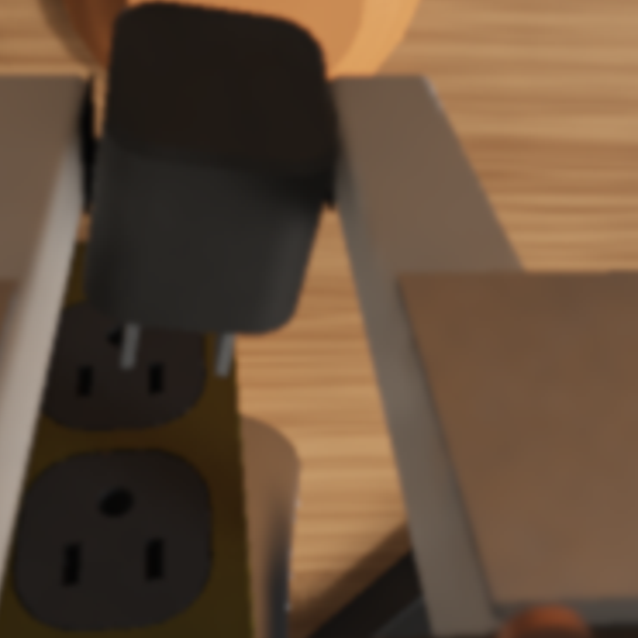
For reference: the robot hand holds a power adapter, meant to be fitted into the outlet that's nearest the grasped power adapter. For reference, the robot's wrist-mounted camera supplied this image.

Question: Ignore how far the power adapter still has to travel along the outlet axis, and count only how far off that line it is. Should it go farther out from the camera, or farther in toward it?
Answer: Farther in toward the camera, 2.3 mm.

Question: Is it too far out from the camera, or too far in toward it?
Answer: Too far out from the camera, 2.3 mm.

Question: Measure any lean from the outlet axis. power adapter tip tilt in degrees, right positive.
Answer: -8.9

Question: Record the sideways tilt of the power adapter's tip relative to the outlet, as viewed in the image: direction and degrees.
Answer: Left, 8.9°

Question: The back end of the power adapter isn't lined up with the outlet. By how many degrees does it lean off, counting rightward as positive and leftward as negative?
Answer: +8.9°

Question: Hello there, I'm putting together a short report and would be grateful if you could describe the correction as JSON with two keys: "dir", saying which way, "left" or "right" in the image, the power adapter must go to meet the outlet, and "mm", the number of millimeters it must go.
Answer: {"dir": "left", "mm": 10.9}
